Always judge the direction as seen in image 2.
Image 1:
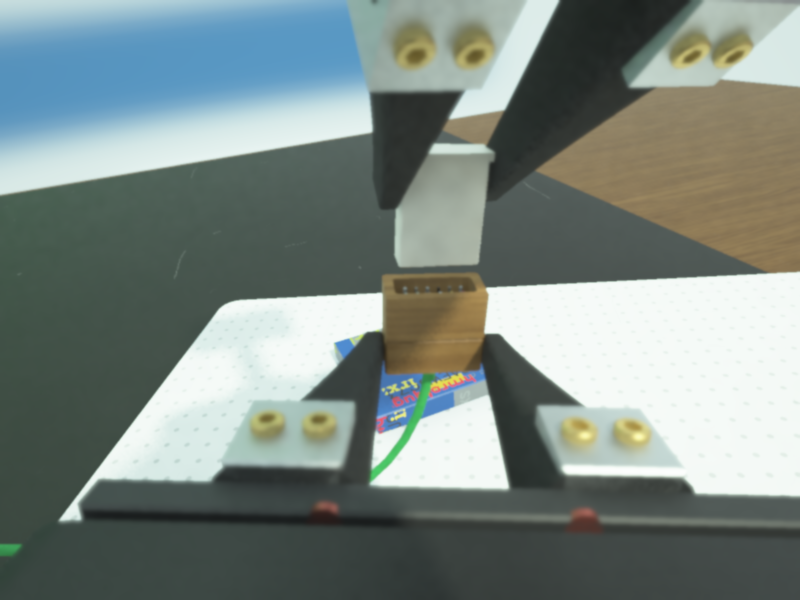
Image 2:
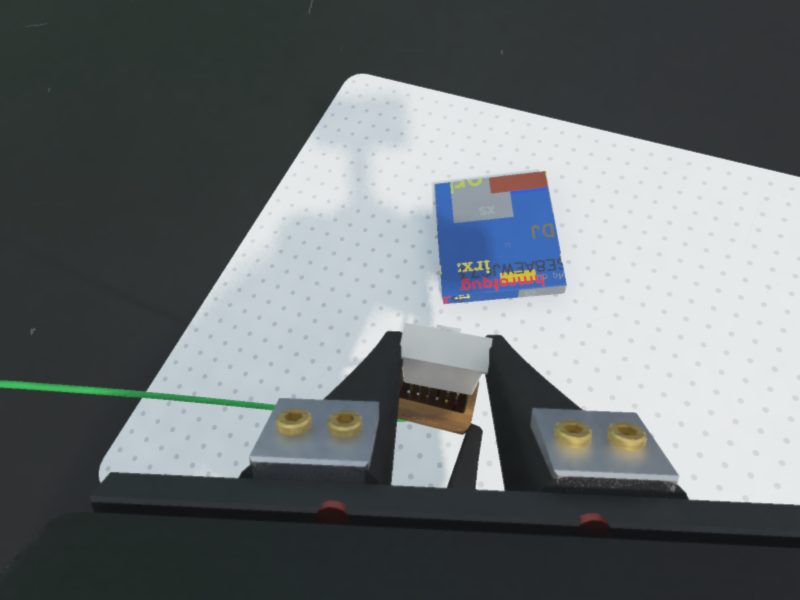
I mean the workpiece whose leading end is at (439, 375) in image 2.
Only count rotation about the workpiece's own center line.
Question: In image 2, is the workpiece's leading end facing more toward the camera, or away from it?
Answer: away
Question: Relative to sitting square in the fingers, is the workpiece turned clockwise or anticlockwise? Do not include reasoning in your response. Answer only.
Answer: clockwise
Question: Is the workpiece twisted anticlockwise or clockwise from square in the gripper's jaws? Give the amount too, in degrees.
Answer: 9° clockwise
